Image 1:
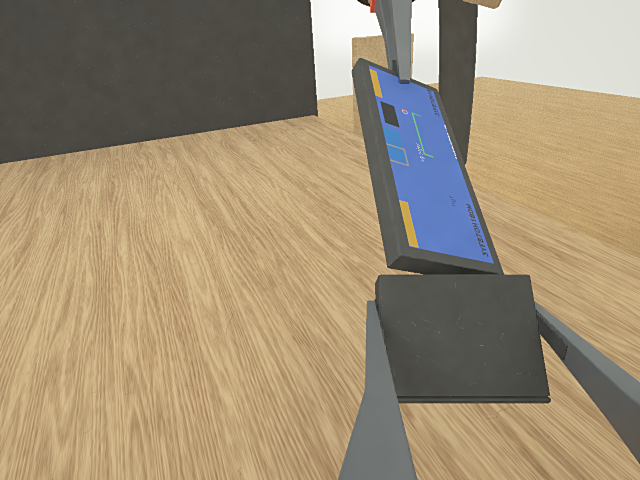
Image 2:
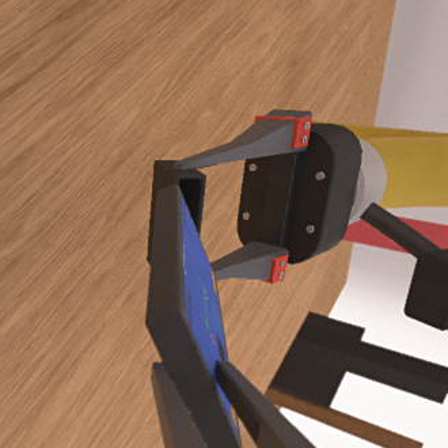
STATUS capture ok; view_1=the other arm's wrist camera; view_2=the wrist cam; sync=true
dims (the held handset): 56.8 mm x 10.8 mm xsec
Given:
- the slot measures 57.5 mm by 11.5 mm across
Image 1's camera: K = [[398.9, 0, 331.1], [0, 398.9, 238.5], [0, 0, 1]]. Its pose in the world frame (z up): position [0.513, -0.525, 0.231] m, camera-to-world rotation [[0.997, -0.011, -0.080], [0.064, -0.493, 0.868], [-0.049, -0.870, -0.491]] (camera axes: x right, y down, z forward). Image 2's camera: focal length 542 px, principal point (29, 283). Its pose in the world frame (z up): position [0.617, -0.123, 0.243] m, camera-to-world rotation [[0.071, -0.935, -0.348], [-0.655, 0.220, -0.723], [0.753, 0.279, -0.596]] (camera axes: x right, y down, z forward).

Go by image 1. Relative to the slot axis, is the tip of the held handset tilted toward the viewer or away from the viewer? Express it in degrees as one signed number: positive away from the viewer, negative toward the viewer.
-12
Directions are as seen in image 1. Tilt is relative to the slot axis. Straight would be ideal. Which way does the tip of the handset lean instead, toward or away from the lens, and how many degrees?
Toward the lens, 12°
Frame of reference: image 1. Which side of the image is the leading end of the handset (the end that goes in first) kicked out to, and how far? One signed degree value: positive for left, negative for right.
-9°
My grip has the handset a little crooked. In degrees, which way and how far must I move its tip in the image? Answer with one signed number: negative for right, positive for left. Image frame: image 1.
9°
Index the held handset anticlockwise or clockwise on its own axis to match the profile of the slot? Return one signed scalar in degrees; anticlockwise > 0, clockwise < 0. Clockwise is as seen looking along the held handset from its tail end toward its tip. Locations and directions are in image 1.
-26
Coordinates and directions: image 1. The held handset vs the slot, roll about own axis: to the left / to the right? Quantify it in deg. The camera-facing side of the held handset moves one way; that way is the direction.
right, 26 degrees
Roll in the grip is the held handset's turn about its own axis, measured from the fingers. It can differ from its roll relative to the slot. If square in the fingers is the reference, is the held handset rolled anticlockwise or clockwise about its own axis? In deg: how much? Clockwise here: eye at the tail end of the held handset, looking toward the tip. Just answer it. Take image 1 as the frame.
anticlockwise, 27 degrees
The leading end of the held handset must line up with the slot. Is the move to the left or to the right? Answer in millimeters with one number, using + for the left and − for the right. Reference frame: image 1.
0
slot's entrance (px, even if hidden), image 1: (449, 279)
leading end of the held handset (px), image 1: (448, 271)
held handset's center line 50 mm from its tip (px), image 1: (423, 182)
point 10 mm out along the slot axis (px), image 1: (447, 256)
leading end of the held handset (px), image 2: (187, 236)
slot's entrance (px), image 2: (185, 234)
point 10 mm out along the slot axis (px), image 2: (190, 240)
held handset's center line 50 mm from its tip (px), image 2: (189, 278)
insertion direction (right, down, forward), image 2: [0.00, -0.36, 0.93]
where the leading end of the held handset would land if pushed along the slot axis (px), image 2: (185, 235)
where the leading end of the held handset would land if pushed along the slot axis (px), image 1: (449, 278)
